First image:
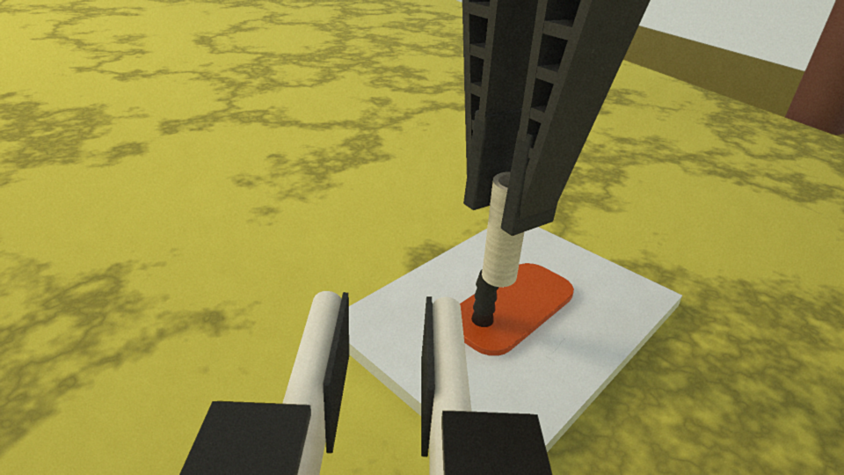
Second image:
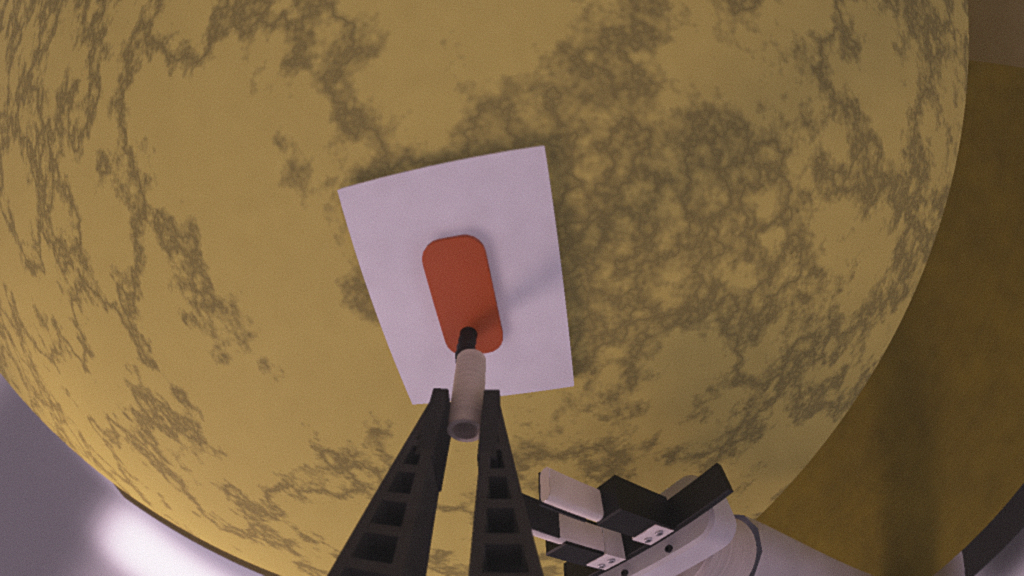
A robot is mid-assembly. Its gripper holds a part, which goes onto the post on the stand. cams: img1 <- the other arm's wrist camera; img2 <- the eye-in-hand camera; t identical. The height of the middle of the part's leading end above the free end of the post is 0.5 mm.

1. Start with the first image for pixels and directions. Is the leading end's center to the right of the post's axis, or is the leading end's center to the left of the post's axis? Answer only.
Right
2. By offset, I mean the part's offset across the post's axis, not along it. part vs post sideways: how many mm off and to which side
3.9 mm, right
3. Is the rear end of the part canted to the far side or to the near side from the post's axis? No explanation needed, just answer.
Near side
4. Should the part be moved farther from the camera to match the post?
Yes
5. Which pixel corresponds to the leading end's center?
[499, 276]
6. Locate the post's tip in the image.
[488, 273]
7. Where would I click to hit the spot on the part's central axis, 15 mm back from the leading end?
[503, 244]
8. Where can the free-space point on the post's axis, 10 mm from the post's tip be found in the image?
[491, 251]
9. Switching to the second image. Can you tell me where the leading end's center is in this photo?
[471, 360]
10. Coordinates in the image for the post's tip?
[463, 362]
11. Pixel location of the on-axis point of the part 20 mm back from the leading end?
[468, 391]
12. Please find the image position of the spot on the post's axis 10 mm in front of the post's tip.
[460, 376]
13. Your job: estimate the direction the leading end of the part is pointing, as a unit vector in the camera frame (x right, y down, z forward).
[-0.03, -0.48, 0.88]
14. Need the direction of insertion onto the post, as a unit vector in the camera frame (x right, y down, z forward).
[0.00, -0.44, 0.90]
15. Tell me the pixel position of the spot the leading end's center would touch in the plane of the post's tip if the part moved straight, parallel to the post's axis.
[471, 359]
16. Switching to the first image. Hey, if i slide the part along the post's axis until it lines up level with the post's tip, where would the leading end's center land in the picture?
[498, 277]
